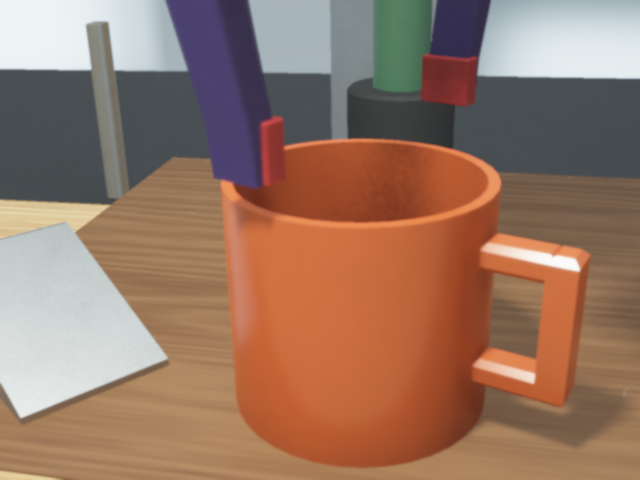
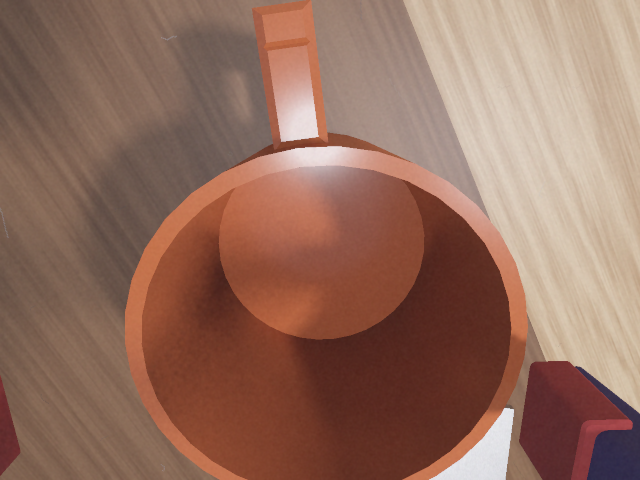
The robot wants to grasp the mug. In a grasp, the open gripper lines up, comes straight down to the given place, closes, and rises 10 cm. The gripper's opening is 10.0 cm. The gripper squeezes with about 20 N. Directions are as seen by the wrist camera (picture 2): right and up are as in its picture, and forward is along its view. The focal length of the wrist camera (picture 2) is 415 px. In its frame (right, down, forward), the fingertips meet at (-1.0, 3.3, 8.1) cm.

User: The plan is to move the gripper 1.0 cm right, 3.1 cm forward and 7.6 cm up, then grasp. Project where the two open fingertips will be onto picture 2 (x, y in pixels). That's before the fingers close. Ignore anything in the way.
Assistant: (132, 85) and (503, 79)

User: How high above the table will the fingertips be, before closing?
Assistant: 3.7 cm

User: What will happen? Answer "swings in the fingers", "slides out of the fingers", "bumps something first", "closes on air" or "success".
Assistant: success
